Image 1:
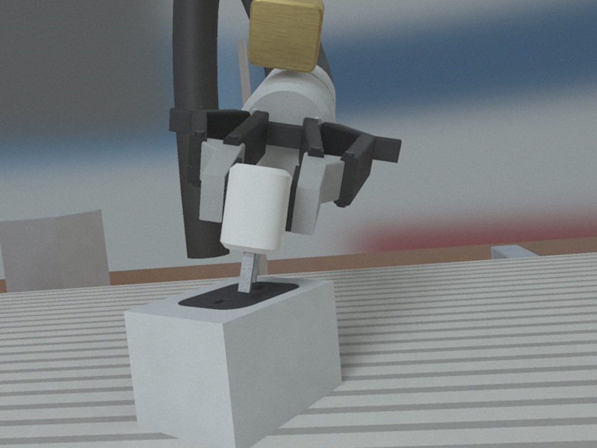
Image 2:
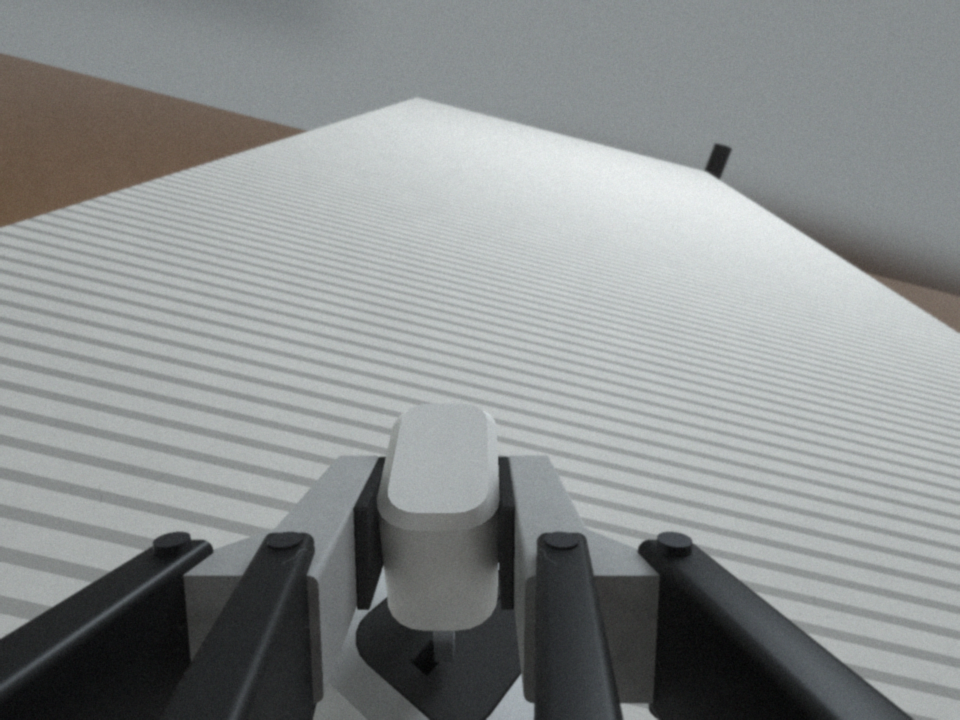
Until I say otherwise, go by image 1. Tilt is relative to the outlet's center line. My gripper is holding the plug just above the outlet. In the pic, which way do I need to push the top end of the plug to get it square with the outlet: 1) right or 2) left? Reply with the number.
2

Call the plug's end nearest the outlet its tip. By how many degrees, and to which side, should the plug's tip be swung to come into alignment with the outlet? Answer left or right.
13.3 degrees, right

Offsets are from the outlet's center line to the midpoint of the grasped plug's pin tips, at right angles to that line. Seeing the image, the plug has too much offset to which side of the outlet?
The right

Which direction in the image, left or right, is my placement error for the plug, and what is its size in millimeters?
Right, 3.0 mm

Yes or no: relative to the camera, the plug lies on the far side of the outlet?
No

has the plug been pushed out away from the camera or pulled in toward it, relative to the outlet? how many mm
pulled in toward the camera, 2.9 mm

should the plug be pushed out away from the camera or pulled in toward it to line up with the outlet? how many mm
pushed out away from the camera, 2.9 mm
